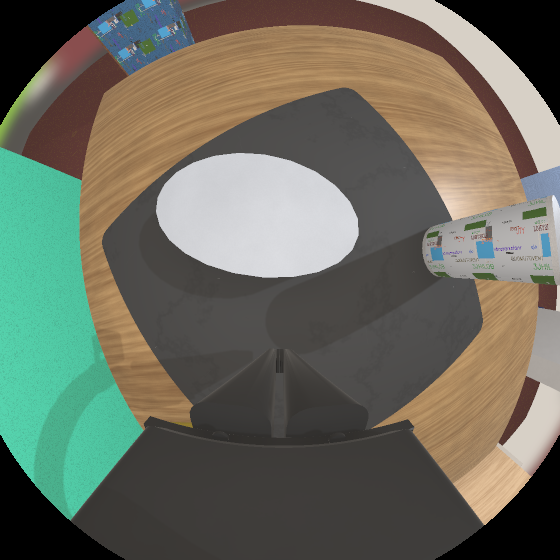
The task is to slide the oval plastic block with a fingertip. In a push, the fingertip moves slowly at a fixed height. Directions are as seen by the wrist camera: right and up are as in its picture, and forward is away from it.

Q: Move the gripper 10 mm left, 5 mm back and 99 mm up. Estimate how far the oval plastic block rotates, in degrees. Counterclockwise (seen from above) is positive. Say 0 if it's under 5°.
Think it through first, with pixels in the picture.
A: The push goes from (279, 354) to (264, 211).
In the picture, it goes mostly up.
The center of mass is at (253, 217).
The push's line passes right of the center of mass.
Pushing up, right of the center of mass, turns it counterclockwise.
Answer: 9

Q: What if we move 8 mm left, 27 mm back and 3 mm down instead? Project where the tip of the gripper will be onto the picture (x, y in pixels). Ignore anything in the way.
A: (266, 375)

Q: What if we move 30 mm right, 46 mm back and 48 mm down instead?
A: (330, 446)

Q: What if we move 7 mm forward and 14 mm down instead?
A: (279, 367)

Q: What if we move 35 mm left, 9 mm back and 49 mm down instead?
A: (234, 413)

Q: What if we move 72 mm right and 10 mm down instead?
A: (372, 360)
